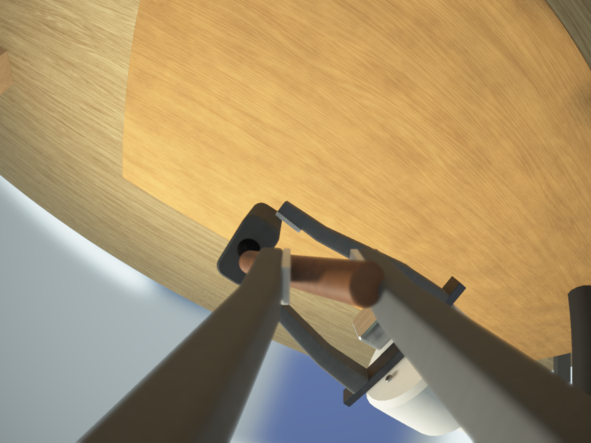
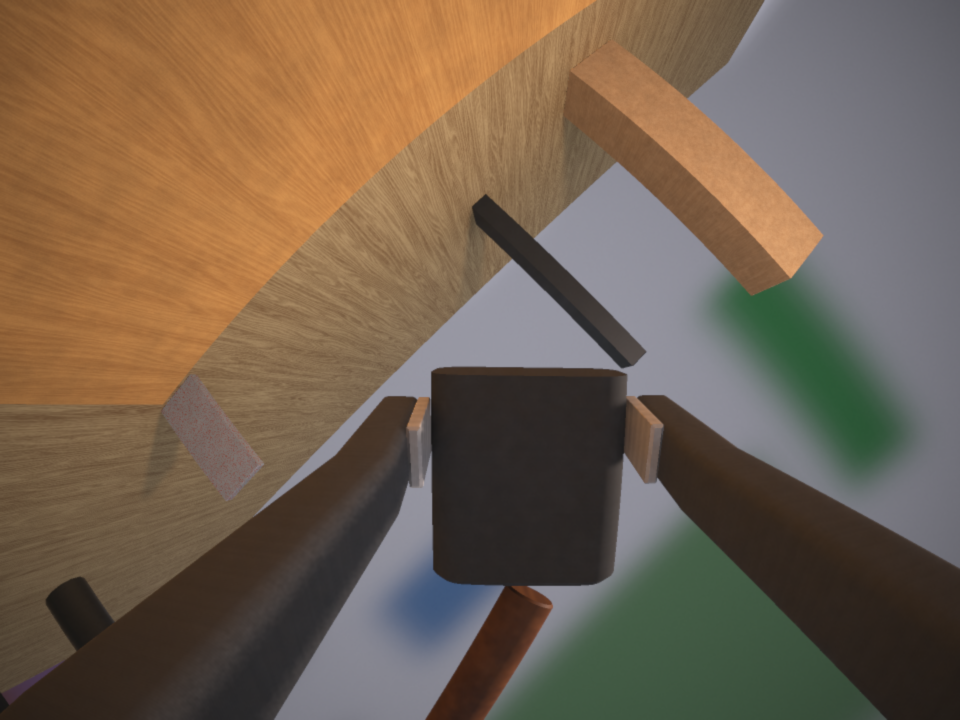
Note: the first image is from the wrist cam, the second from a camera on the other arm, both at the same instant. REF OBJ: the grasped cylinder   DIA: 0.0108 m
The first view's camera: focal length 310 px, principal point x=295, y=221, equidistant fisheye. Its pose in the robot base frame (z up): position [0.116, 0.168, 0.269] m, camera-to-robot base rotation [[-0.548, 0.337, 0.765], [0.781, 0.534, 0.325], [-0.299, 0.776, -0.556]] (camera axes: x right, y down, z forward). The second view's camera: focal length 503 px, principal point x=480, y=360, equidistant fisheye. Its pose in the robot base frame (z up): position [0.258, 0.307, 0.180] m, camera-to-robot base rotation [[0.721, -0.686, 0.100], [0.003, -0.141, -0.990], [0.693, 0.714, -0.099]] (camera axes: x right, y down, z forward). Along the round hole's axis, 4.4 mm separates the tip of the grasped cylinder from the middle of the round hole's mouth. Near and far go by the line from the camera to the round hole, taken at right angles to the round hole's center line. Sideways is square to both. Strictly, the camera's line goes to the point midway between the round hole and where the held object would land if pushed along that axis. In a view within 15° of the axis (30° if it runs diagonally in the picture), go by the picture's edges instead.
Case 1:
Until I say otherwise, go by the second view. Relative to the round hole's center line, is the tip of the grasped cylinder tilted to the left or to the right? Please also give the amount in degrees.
25.5° right
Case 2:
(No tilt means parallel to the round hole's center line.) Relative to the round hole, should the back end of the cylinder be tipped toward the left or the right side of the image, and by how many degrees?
Toward the right side, 25.5 degrees
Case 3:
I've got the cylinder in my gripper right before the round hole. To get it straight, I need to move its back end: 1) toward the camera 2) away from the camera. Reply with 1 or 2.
2
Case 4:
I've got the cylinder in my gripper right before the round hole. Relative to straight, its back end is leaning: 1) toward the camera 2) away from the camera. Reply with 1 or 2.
1
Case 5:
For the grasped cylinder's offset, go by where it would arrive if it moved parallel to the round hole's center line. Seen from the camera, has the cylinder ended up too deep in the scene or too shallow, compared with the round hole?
Too shallow
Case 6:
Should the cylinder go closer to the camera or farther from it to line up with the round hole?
Farther
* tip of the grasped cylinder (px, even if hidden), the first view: x=249, y=262
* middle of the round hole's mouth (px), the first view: x=248, y=249
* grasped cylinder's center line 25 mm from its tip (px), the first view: x=269, y=266
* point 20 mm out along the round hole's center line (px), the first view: x=242, y=264
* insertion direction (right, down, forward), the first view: [-0.01, -0.21, 0.98]
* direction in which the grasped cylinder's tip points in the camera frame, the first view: [-0.44, 0.06, 0.89]
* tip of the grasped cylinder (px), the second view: x=530, y=593
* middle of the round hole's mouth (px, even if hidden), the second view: x=515, y=566
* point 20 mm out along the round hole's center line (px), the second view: x=511, y=644
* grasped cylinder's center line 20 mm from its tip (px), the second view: x=485, y=671
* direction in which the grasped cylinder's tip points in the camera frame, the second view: [0.46, -0.87, 0.15]
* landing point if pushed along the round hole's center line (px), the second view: x=531, y=574
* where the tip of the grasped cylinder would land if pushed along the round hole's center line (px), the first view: x=251, y=259
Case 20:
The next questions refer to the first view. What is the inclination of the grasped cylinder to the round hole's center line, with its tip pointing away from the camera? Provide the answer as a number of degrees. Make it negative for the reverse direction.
24.5
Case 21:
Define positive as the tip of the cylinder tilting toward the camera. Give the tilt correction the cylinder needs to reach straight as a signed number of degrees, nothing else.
24.5
